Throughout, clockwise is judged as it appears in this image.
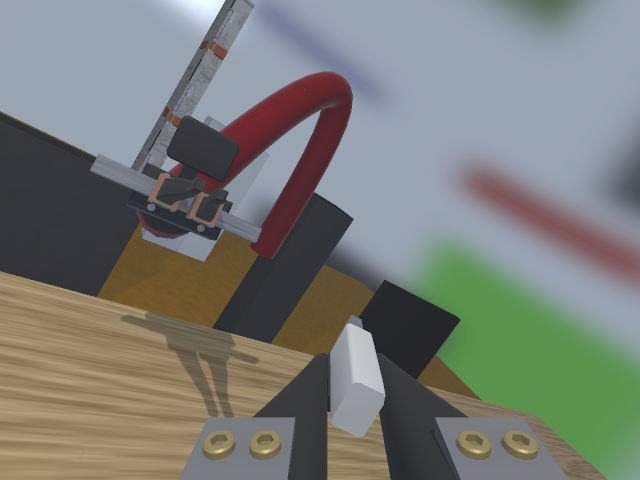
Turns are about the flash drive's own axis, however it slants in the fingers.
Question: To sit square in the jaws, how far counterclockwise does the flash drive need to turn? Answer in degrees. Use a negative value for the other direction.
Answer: +28
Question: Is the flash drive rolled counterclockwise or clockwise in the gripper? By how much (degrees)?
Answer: 28° clockwise
